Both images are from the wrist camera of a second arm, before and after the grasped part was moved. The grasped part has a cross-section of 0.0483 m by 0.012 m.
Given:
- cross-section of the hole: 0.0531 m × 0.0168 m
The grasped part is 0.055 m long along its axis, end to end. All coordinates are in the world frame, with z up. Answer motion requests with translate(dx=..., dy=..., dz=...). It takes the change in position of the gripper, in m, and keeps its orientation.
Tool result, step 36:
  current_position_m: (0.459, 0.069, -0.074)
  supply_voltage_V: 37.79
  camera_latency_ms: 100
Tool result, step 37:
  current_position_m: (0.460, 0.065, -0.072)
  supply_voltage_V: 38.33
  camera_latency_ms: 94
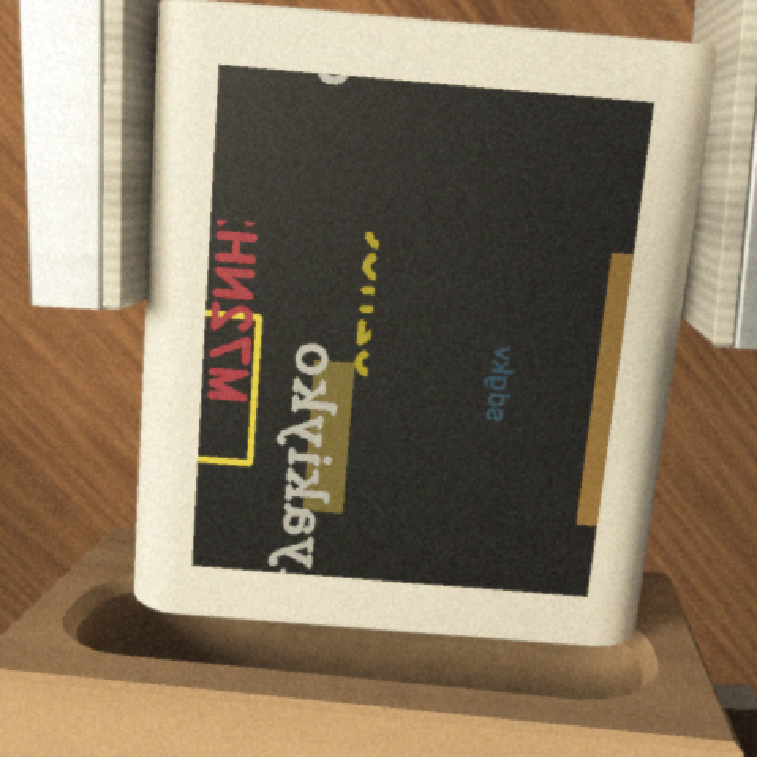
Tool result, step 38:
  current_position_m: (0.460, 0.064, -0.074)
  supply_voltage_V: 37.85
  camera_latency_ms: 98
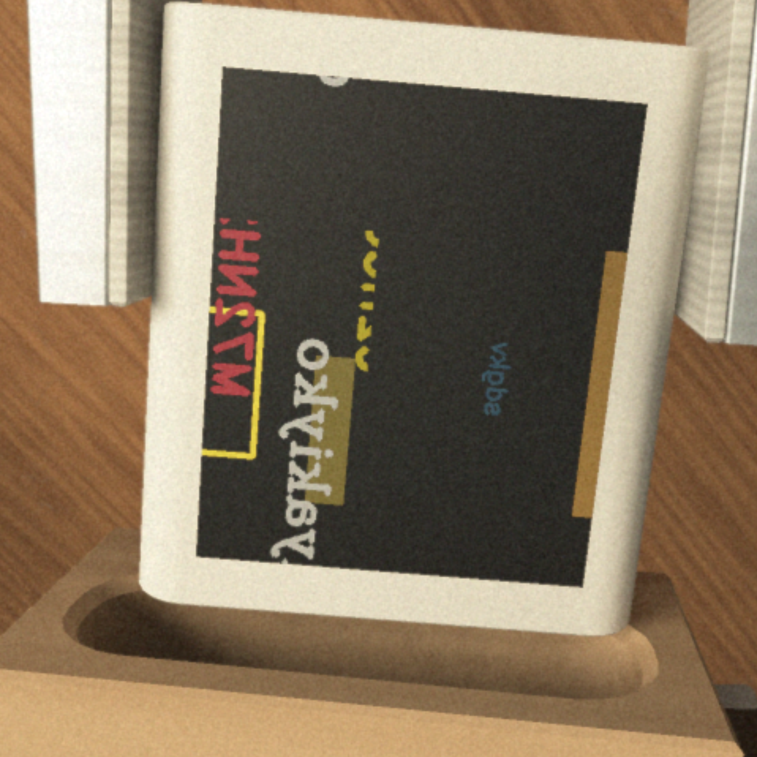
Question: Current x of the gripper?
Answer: 0.460

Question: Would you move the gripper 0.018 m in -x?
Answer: translate(dx=-0.018, dy=0.000, dz=0.000)

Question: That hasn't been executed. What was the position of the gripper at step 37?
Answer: (0.460, 0.065, -0.072)
